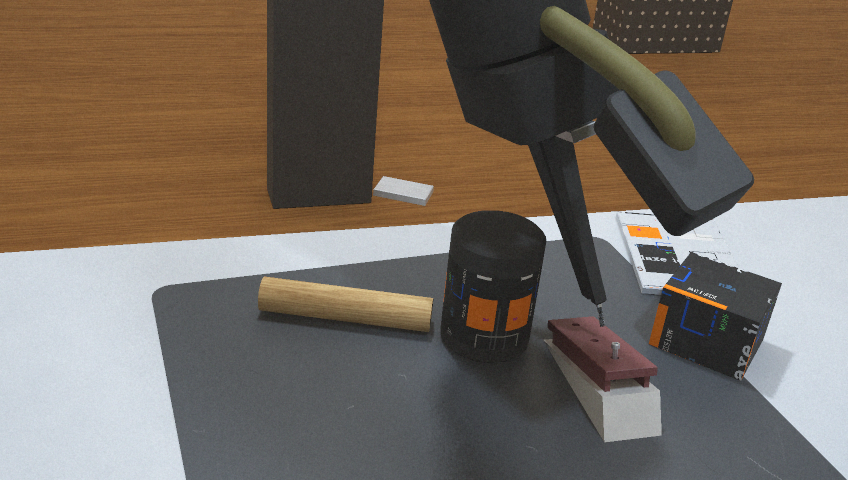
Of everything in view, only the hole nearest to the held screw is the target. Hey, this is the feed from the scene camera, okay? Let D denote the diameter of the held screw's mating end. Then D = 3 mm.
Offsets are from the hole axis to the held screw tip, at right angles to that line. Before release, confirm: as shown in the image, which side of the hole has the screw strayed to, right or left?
Right

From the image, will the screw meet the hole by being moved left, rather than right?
Yes

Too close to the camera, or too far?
Too far.

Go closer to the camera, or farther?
Closer.

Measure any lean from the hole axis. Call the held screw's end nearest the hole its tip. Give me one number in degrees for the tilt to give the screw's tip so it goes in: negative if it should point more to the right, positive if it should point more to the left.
+12°

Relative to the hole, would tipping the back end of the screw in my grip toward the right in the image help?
Yes

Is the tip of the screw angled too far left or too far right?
Too far right
